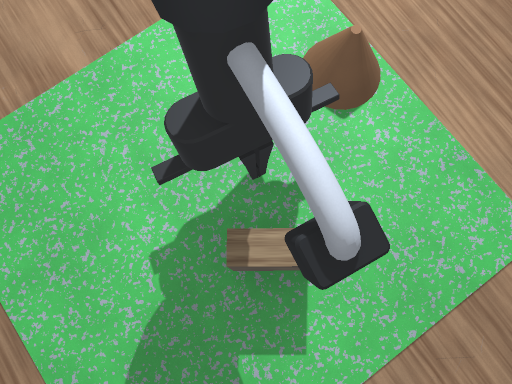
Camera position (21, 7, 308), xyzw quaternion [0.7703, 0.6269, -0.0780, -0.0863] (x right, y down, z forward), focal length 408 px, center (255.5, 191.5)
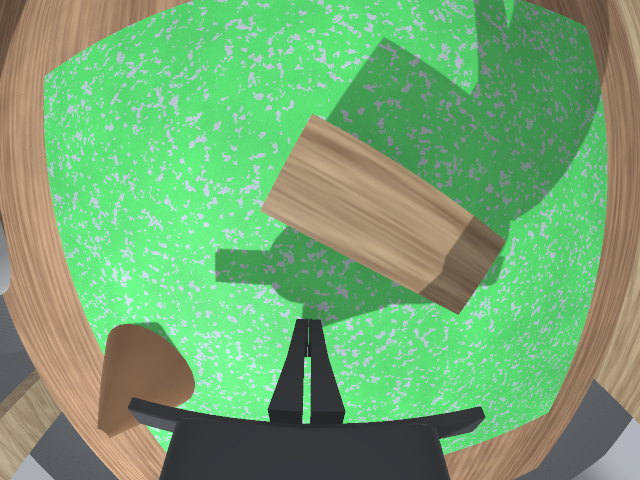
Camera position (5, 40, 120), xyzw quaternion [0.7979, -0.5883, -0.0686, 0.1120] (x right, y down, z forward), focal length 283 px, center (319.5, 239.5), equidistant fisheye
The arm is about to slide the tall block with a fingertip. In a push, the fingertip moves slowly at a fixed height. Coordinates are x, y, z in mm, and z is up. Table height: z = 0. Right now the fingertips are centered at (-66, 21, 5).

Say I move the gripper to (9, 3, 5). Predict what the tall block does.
It slides, and turns counterclockwise by about 40° (seen from above).

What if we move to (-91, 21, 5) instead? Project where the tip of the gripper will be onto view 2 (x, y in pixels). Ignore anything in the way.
(295, 363)

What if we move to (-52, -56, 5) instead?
(455, 333)

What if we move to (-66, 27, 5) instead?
(297, 324)
